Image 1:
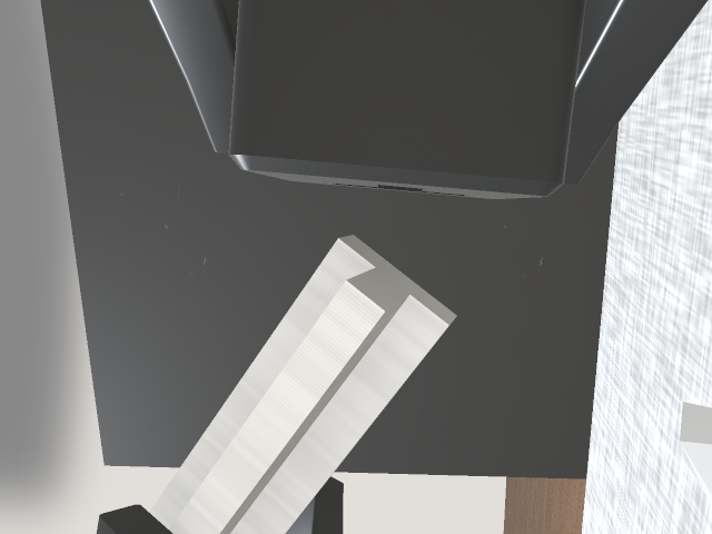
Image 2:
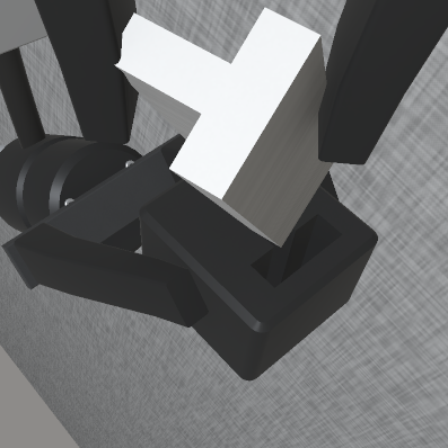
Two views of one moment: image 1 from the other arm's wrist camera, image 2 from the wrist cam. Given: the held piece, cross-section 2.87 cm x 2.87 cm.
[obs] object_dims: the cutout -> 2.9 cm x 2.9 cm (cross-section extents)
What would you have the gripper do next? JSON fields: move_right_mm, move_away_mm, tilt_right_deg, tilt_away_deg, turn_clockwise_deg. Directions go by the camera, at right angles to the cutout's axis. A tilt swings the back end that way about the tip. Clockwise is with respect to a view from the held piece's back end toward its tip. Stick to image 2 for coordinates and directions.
{"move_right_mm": 6.1, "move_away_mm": -3.3, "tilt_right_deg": 9, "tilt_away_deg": 30, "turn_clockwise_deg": 14}
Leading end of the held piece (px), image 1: [387, 283]
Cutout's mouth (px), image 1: [400, 188]
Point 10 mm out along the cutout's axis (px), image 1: [395, 237]
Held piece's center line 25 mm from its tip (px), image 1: [318, 377]
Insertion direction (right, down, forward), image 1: [0.09, -0.99, -0.11]
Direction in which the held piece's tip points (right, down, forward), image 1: [0.56, -0.78, -0.28]
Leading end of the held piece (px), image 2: [264, 178]
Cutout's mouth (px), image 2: [275, 229]
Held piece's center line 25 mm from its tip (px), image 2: [251, 159]
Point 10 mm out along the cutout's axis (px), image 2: [279, 210]
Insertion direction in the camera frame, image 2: [-0.01, 0.51, 0.86]
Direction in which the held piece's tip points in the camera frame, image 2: [0.25, 0.05, 0.97]
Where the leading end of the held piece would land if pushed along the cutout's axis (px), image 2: [257, 217]
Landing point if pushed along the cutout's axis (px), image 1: [396, 187]
